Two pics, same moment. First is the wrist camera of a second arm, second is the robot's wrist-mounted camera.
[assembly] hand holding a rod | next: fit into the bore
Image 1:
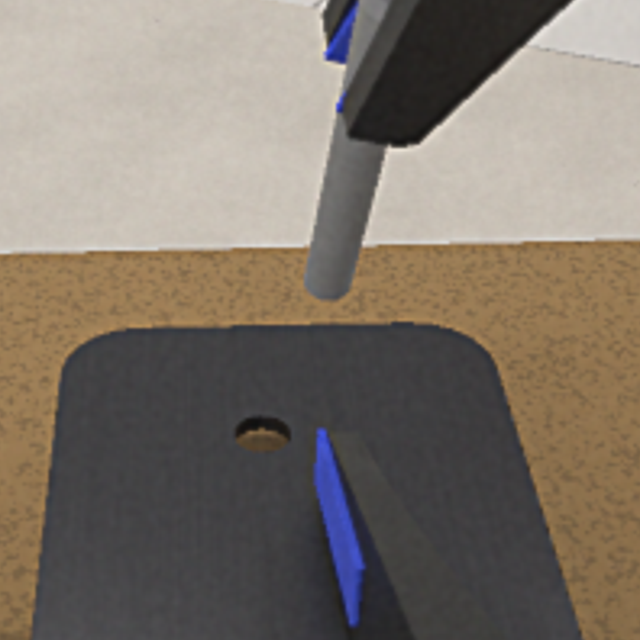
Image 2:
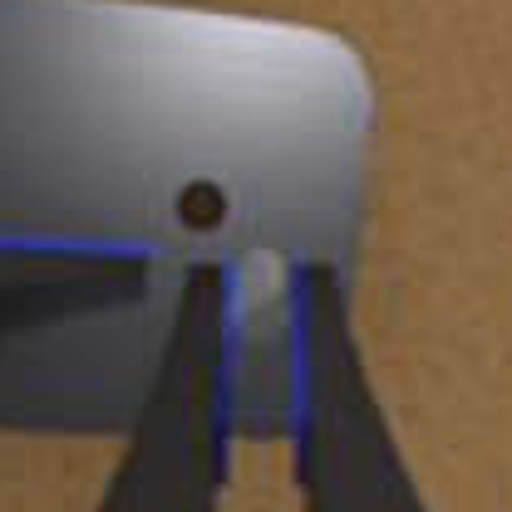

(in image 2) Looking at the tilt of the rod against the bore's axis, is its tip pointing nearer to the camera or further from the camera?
further
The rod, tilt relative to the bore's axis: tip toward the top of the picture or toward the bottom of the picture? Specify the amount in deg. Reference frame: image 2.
4° up
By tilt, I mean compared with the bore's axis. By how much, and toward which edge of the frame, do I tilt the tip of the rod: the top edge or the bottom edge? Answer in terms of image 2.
4° toward the bottom edge
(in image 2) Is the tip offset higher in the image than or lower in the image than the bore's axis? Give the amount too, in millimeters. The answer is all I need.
7.6 mm lower
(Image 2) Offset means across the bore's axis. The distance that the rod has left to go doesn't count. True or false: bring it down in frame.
False
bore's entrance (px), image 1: [262, 433]
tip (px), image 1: [327, 281]
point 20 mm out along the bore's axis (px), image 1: [266, 314]
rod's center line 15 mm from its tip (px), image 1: [344, 206]
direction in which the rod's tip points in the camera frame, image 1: [-0.01, 0.46, 0.89]
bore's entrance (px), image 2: [201, 206]
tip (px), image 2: [260, 270]
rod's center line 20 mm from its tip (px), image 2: [260, 286]
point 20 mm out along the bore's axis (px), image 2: [250, 212]
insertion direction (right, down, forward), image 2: [-0.37, -0.09, 0.92]
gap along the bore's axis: 24.7 mm
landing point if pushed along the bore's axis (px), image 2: [198, 257]
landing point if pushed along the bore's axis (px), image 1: [317, 430]
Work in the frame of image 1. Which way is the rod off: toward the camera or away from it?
Away from the camera, 1.2 mm.
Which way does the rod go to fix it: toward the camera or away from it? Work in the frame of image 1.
Toward the camera, 1.2 mm.
